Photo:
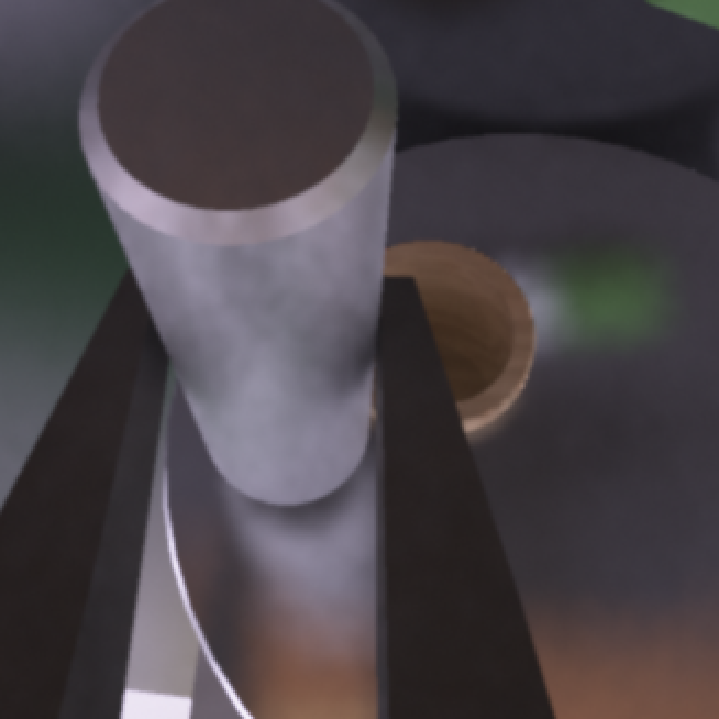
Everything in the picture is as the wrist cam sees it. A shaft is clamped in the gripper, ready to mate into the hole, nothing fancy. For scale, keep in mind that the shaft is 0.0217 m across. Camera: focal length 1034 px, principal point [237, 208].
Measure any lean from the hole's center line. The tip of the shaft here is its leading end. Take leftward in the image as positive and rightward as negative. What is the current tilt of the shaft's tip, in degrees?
2°

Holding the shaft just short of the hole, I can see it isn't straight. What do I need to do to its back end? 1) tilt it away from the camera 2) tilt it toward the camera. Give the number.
1

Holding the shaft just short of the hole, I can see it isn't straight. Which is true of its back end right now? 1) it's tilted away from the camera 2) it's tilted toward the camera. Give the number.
2

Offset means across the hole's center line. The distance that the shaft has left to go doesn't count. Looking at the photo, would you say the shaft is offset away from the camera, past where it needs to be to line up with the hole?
No

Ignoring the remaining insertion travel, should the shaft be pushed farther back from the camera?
Yes.

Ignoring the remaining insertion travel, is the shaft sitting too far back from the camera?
No.

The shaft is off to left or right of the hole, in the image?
Left

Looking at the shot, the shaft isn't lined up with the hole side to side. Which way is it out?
Left
